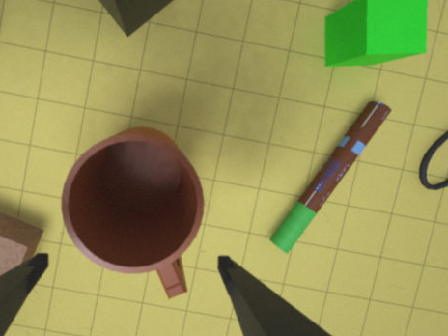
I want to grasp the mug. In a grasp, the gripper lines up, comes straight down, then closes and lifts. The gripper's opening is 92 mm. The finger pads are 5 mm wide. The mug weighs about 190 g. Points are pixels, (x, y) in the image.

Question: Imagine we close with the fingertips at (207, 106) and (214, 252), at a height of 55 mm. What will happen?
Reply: The fingers miss it, and close on air.
